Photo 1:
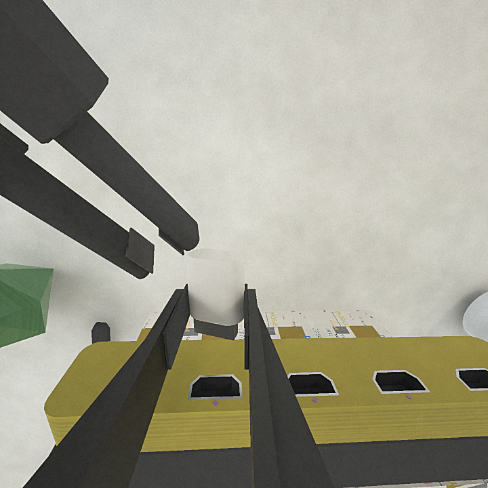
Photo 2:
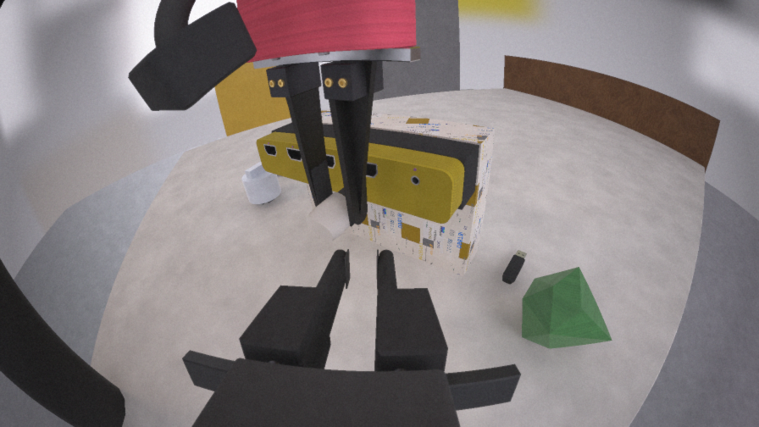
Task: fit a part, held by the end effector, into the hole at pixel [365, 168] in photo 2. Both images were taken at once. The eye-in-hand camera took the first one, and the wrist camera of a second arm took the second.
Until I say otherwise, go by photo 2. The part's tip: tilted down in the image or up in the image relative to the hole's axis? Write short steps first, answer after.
Tip at [353, 198]
30 mm back along its center line: [325, 222]
If it were straight, that would be at [324, 220]
The difference has a component of 3.0 px down in the image
At about 1.59 px/mm, that's 3.0 / 1.59 = 1.9 mm
Its rear end leans asin(1.9 / 30) = 4° that way, so its tip points up in the image
=> up
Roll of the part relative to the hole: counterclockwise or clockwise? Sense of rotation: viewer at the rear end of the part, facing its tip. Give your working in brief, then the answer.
Across its tip, its midline runs from [343, 191] to [364, 205]
Matched to the hole, that would run from [343, 195] to [364, 201]
So it's rolled about 21° clockwise
=> clockwise
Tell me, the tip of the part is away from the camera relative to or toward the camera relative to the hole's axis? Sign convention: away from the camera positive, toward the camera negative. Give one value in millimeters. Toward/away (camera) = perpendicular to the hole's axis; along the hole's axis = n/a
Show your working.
Photo 2: tip at [353, 198], hole at [365, 168]
Photo 1: tip at [217, 330], hole at [215, 386]
Let g be the gap along the axis, d the offset away from photo 2's camera, and s the offset downward in photo 2
s ≈ 12.3 mm
In photo 2 it looks 17.6 mm out along the axis: 0.72 g + 0.7 d - 0.03 s = 17.6
In photo 1 it looks 0.8 mm across the axis (right is positive): 0.81 d - 0.58 s = 0.8
Solving: g = 15.4 mm, d = 9.8 mm
=> 9.8
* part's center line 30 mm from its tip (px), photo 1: [215, 269]
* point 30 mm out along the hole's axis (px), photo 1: [215, 327]
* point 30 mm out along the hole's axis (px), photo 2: [336, 187]
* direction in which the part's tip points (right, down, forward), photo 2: [0.52, -0.56, 0.64]
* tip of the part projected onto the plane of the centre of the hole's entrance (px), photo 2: [367, 188]
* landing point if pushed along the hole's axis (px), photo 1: [217, 357]
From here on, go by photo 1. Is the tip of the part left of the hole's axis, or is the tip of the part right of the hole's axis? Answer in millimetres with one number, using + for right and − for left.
0.7
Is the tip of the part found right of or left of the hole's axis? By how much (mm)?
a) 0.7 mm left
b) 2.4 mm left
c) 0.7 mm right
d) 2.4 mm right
c
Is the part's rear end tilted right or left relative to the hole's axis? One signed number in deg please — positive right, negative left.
-2
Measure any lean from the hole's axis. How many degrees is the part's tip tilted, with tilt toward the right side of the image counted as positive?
2°
